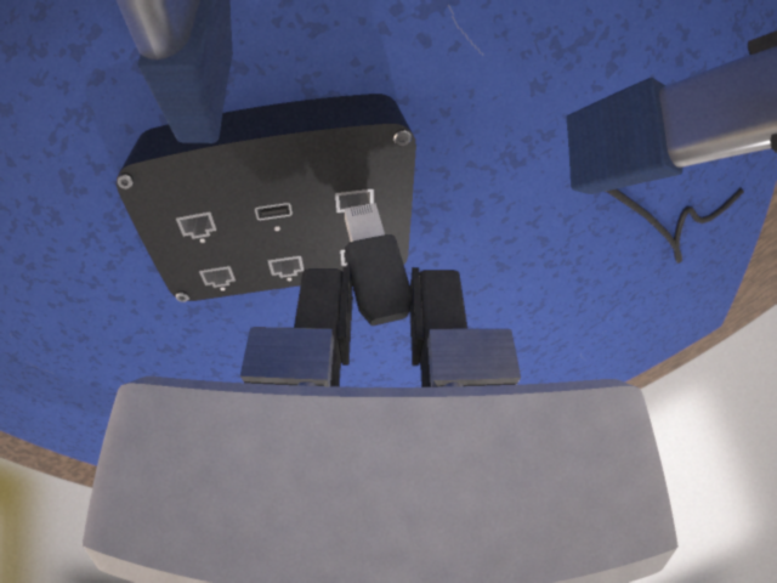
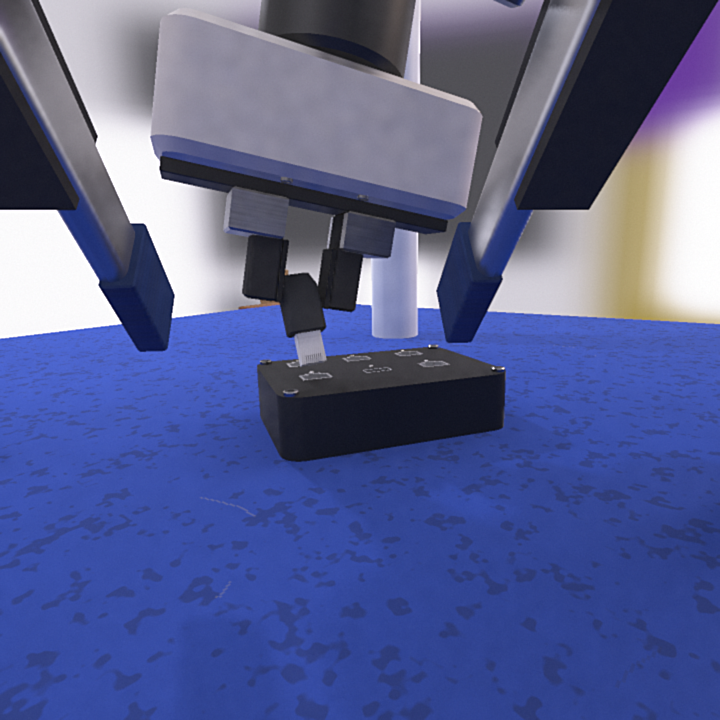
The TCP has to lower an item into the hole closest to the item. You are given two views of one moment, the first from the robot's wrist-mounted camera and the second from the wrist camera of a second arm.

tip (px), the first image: [359, 209]
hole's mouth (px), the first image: [354, 200]
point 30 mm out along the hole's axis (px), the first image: [366, 255]
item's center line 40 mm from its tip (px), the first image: [387, 310]
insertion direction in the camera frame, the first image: [-0.19, -0.76, 0.62]
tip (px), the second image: [313, 363]
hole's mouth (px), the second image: [315, 376]
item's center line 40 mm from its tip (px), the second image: [295, 282]
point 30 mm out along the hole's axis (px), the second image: [313, 313]
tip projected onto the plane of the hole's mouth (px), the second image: [314, 376]
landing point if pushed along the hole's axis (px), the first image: [357, 199]
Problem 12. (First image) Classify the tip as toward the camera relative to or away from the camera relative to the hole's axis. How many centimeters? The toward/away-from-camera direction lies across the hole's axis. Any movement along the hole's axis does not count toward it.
toward, 0.04 cm
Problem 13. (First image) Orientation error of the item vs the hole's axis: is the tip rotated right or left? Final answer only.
left
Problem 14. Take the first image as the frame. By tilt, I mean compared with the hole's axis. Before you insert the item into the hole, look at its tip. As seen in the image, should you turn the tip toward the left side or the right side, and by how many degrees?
The right side, 2 degrees
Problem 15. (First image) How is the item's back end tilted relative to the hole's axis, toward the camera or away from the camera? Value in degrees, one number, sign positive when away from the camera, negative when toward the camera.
+21
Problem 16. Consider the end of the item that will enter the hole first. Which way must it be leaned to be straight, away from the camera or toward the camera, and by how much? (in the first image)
Away from the camera, 21°
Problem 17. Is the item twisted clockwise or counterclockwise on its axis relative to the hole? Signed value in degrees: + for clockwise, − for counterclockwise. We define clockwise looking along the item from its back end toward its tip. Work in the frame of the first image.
0
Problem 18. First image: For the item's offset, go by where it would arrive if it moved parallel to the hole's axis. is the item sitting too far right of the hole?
yes
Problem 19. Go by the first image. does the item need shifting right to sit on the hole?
no
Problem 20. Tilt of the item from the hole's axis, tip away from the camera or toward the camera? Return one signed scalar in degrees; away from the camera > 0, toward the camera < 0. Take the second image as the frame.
-19
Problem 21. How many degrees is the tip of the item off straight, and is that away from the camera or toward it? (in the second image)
19°, toward the camera
